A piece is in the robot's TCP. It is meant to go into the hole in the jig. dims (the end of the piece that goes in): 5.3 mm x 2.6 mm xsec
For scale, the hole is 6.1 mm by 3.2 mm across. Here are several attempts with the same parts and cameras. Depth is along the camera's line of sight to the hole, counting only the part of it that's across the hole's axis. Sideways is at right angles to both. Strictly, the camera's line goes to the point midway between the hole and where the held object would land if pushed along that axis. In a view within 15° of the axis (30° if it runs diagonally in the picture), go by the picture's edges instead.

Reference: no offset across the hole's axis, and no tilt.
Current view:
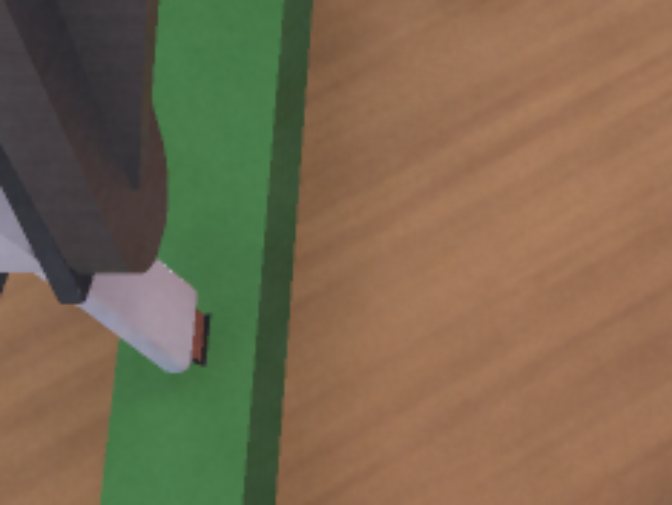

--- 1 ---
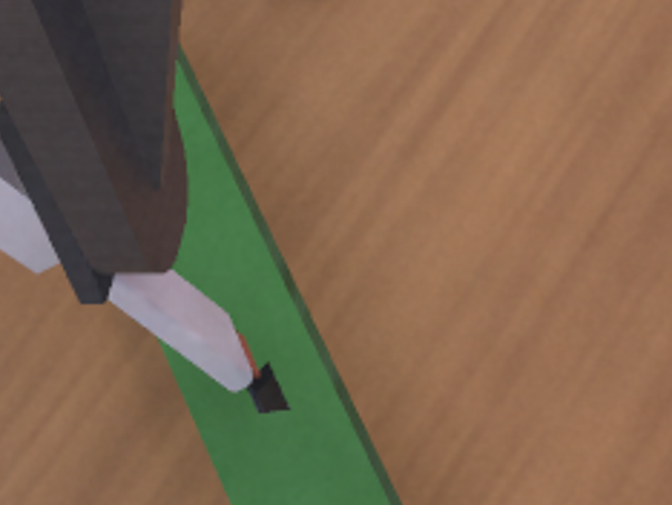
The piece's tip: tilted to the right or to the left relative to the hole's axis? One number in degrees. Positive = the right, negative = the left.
6

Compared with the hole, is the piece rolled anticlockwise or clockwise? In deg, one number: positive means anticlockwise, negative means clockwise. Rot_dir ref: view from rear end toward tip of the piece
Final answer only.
-1

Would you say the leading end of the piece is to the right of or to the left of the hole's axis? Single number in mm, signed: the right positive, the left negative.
-2
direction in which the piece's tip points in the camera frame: [0.08, 0.37, 0.93]

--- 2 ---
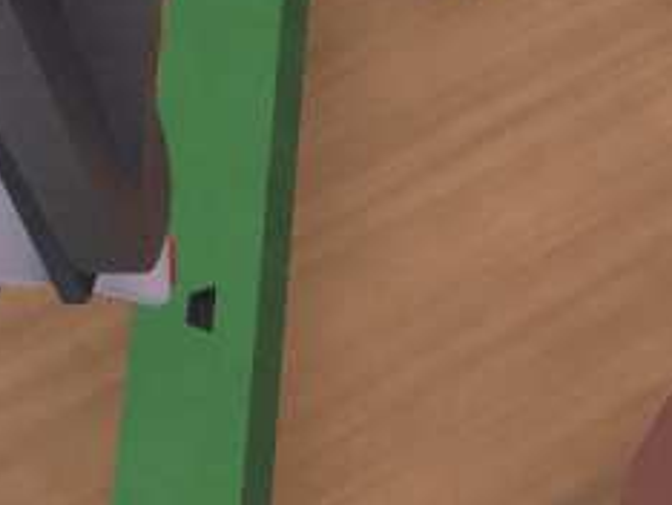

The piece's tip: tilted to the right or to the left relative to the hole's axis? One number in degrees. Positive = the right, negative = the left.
-4

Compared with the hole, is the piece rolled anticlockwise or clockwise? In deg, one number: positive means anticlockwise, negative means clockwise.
3

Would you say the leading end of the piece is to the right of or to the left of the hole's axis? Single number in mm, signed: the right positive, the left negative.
1
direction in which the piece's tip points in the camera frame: [-0.10, 0.10, 0.99]

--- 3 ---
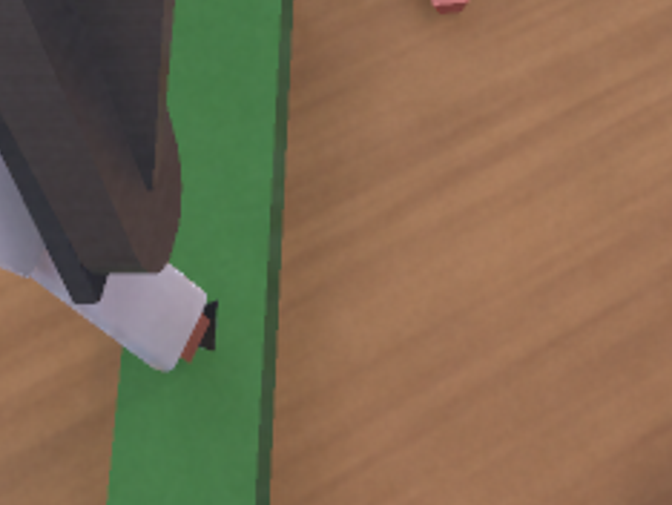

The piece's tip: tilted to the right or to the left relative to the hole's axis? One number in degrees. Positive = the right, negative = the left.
10

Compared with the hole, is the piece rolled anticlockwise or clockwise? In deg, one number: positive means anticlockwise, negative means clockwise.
-23

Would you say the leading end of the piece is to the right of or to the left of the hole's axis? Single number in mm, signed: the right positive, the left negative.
-2
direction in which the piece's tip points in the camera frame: [-0.04, 0.31, 0.95]

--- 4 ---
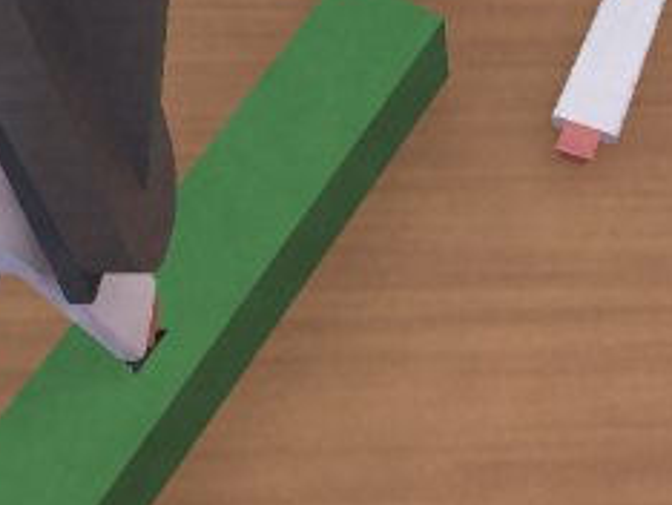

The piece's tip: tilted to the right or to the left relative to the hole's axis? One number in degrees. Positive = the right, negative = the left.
-2

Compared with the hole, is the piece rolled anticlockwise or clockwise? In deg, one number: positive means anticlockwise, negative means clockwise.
25

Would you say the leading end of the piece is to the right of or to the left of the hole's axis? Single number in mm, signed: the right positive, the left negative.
2
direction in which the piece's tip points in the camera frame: [-0.13, 0.27, 0.95]

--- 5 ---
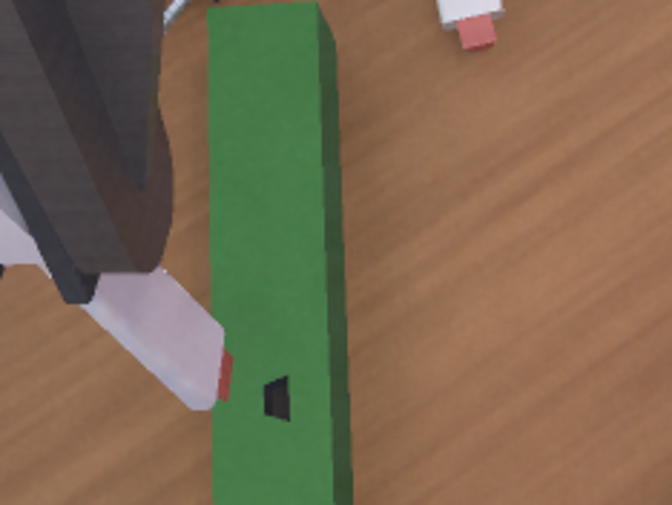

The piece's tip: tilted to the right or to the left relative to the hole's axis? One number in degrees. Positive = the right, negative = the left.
4

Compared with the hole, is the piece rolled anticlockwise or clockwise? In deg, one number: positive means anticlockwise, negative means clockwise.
-5
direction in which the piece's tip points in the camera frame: [0.04, 0.42, 0.91]

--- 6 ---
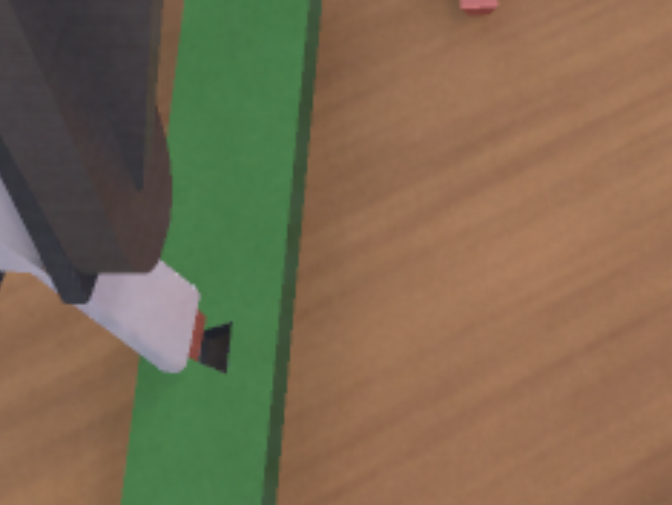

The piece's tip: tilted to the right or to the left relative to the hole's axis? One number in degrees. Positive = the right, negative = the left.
7

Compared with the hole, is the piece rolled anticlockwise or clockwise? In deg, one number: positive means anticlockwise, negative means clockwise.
-4

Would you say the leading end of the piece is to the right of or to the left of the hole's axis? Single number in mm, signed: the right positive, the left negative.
-2
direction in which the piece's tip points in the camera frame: [-0.04, 0.31, 0.95]

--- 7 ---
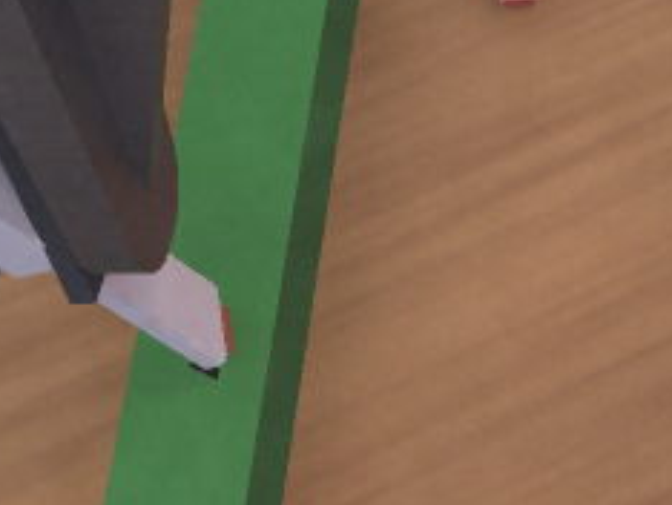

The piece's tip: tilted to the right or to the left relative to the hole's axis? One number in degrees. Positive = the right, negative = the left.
2

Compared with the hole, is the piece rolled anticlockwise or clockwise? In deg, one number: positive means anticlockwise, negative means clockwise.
17

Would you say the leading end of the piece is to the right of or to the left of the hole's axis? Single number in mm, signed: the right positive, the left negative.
2
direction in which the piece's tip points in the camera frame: [0.03, 0.30, 0.95]
